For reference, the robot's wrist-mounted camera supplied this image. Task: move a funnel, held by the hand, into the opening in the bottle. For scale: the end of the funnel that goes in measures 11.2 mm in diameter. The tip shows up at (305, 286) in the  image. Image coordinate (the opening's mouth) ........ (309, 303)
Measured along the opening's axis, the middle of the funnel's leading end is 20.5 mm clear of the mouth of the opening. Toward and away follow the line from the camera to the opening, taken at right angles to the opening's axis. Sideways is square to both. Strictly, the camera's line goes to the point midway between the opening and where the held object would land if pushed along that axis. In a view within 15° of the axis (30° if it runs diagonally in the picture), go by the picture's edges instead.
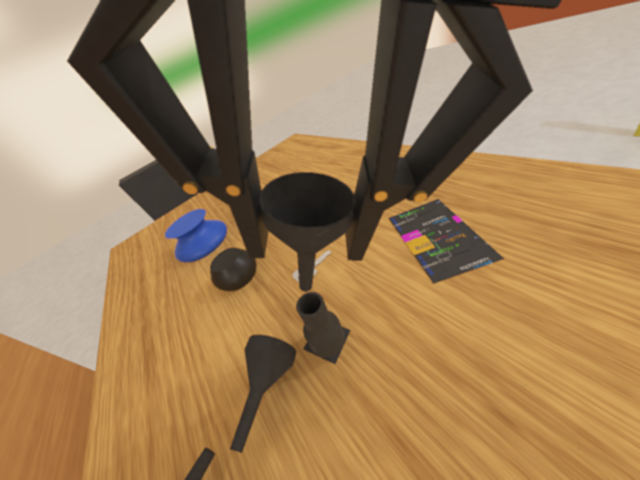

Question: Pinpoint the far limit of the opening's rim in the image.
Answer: (305, 295)

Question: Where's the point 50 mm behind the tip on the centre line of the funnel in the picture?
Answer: (307, 232)

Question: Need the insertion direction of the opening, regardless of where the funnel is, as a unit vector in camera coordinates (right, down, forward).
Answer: [0.22, 0.68, 0.70]

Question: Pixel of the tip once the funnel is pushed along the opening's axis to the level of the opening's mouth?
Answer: (312, 301)

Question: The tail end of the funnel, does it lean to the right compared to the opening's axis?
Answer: Yes
